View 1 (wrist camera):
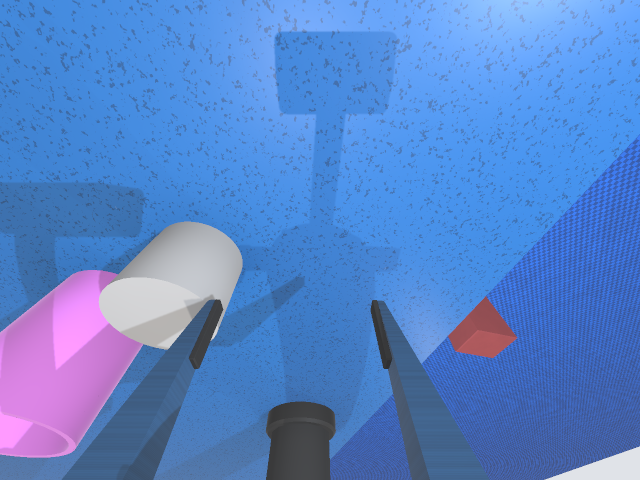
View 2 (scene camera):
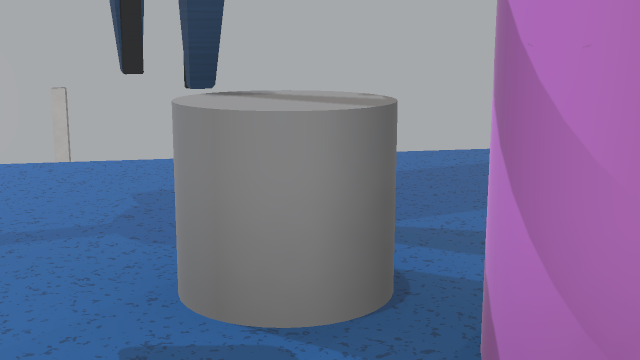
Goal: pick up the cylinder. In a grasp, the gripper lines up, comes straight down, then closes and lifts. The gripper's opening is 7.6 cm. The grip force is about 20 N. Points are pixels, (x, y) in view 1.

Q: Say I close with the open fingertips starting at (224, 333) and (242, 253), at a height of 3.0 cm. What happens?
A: A finger catches its edge, and pushes it aside.
